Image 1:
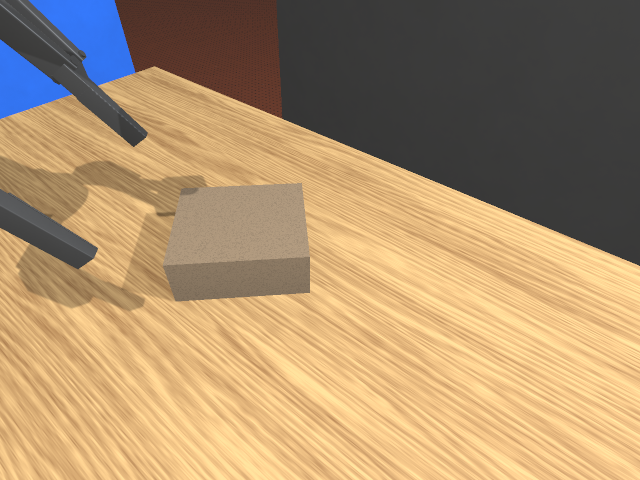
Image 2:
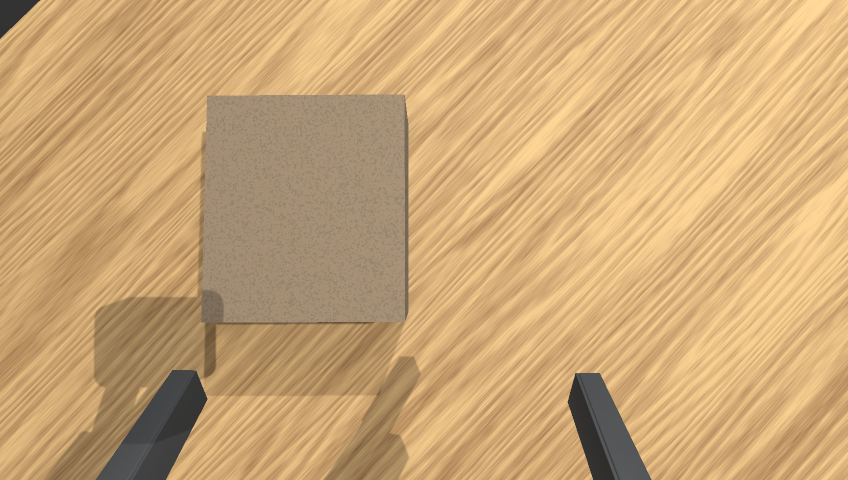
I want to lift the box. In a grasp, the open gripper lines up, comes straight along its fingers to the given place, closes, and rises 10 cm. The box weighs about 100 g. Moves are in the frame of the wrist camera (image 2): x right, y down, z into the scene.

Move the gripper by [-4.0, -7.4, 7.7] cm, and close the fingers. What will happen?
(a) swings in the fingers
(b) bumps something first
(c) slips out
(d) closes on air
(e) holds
e

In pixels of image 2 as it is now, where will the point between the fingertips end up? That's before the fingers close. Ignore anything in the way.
[315, 175]
